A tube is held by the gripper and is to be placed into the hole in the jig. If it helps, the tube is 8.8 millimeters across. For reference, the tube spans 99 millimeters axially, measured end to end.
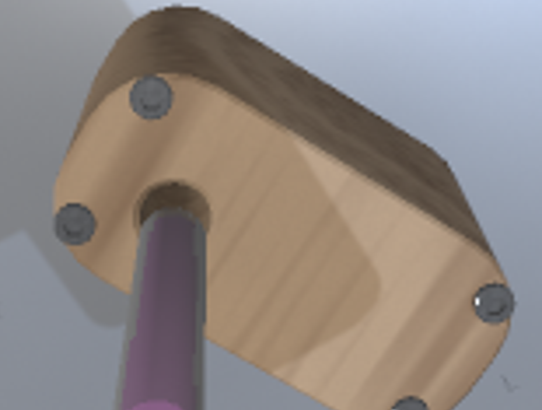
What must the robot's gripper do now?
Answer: It's lined up and straight, so slide it straight in.
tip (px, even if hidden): [173, 237]
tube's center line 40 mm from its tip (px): [162, 368]
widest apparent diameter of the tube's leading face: 61 px
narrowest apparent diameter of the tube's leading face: 57 px
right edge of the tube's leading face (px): [203, 241]
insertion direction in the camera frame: [0.00, -0.39, 0.92]
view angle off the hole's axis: 19 degrees
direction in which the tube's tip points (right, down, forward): [-0.01, -0.39, 0.92]
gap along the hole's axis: 8 mm
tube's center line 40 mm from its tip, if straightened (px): [159, 367]
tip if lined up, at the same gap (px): [173, 239]
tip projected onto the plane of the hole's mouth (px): [175, 218]
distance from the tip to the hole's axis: 0 mm
